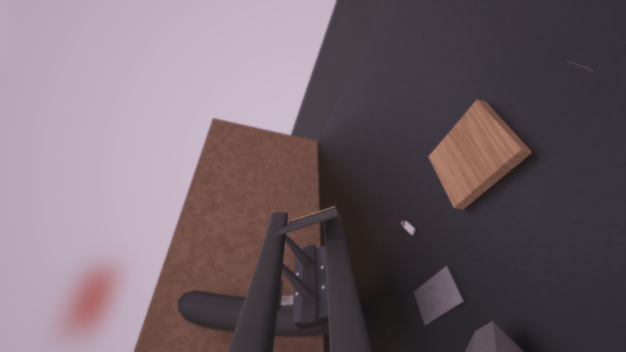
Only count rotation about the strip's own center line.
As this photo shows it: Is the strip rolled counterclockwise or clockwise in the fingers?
Counterclockwise
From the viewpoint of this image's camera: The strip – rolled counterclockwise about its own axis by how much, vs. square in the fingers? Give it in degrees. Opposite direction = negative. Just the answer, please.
18
